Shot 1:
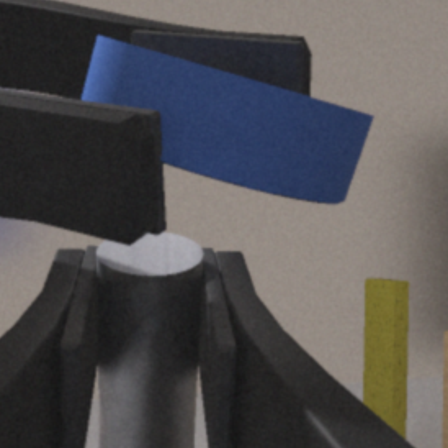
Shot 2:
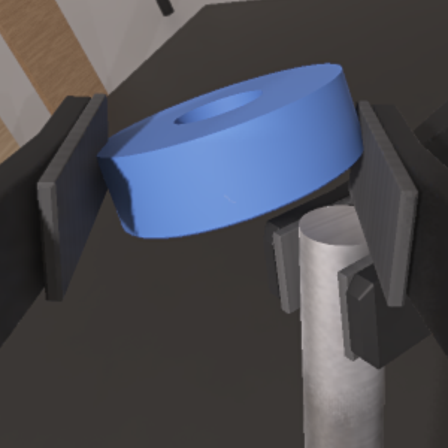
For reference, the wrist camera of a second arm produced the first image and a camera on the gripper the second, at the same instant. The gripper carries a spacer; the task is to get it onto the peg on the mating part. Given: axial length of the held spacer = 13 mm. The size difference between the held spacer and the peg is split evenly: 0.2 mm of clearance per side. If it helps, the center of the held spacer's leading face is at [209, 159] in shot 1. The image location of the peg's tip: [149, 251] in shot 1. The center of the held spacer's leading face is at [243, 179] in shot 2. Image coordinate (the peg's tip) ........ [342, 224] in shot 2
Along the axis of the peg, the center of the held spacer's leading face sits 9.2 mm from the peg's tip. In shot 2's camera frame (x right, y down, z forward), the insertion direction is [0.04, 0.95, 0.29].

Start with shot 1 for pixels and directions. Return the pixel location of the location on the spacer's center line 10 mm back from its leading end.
[229, 94]
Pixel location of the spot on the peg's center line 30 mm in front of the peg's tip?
[153, 28]
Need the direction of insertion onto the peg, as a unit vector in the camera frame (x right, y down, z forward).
[-0.02, 0.92, 0.39]
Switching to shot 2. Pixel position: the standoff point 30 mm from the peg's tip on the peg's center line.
[341, 50]
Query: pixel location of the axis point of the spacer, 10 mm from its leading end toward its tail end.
[224, 123]
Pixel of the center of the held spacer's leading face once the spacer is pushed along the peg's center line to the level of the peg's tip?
[246, 230]
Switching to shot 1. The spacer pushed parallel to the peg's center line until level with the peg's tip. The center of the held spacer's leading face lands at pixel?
[207, 216]
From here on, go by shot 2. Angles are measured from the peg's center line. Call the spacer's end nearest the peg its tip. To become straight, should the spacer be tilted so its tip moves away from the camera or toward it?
It should be tilted so its tip moves away from the camera.
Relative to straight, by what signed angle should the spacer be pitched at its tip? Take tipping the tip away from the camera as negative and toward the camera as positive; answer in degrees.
-6°
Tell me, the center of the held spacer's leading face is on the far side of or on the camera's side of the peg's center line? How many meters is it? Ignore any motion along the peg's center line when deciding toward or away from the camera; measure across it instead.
0.0013 m to the camera's side
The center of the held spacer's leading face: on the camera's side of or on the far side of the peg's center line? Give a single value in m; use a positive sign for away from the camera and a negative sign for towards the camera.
-0.0013
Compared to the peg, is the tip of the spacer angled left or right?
Right.
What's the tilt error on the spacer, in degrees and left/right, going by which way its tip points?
16° right
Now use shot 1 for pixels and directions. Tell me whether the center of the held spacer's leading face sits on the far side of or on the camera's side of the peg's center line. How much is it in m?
0.0140 m to the far side
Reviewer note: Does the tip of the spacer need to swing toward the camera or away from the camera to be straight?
The tip needs to swing 10° away from the camera.
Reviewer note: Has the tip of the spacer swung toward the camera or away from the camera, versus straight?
The tip has swung 10° toward the camera.
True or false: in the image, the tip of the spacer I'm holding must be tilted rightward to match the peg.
True
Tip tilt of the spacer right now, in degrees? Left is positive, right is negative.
+14°
